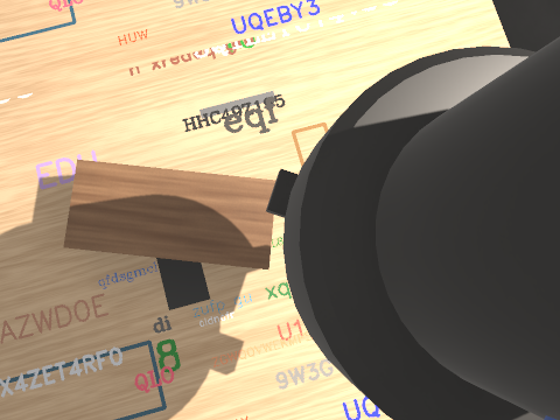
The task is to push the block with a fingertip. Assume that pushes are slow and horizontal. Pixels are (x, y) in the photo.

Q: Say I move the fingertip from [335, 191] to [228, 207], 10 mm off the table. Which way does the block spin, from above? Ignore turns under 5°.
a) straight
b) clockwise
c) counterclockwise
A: a

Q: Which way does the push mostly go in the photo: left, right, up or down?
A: left
